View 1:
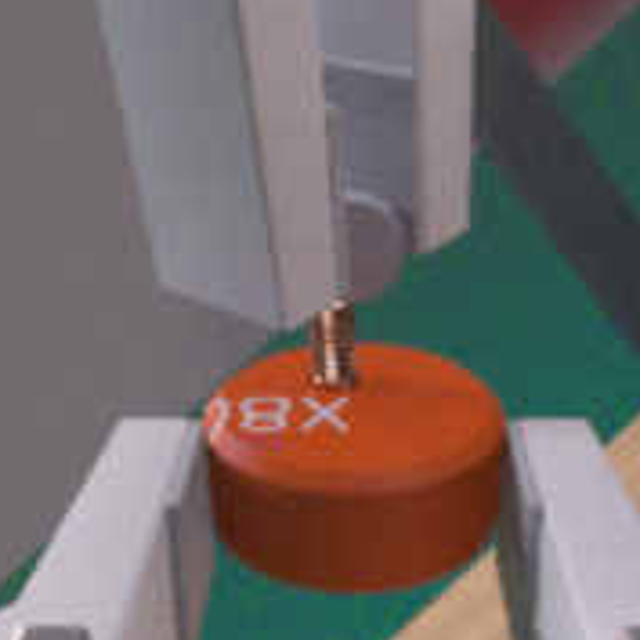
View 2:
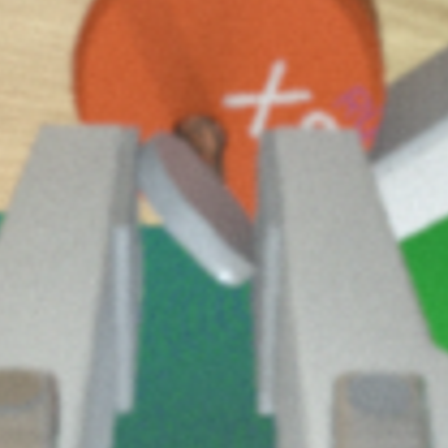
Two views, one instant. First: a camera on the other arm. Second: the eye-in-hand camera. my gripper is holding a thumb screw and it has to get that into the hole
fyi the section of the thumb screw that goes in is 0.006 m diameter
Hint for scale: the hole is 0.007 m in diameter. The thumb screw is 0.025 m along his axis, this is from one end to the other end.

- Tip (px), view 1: (336, 376)
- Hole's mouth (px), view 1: (334, 377)
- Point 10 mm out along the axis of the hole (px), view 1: (333, 308)
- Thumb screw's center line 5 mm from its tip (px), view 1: (333, 343)
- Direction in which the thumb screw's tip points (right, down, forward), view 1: [0.06, 0.83, 0.56]
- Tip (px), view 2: (199, 136)
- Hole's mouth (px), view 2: (198, 138)
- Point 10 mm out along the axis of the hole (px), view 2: (190, 175)
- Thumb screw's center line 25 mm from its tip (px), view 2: (199, 239)
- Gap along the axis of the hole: 0.4 mm
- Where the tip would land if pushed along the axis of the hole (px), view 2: (200, 135)
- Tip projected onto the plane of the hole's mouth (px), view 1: (336, 378)
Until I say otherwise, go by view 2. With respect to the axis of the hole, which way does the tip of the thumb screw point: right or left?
Left
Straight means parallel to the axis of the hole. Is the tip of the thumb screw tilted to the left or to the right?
The tip is tilted to the left.
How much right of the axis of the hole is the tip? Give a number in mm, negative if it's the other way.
0.1
